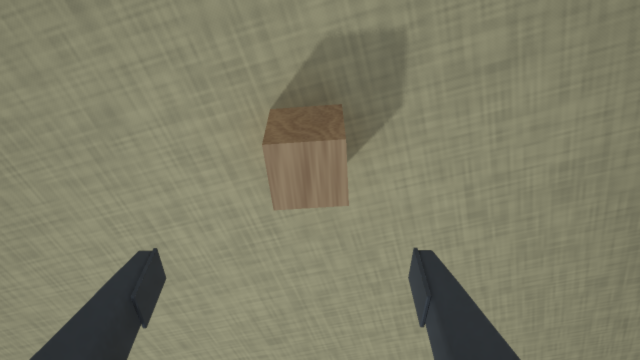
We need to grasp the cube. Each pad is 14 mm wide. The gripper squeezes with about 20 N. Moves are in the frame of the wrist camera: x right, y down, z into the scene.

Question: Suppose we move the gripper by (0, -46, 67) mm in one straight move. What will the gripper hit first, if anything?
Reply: Nothing

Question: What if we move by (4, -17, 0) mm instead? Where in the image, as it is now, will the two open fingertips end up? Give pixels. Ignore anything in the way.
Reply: (175, 209) and (423, 209)

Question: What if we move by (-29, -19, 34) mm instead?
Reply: (123, 197) and (320, 197)
